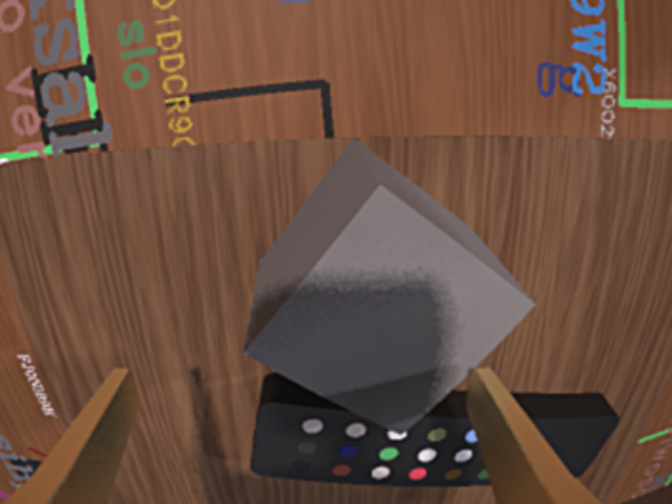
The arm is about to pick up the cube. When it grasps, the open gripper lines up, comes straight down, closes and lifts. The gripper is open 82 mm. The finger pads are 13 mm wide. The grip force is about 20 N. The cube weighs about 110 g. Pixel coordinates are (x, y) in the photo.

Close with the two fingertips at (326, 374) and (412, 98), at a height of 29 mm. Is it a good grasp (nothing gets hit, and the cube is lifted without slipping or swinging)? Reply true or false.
true
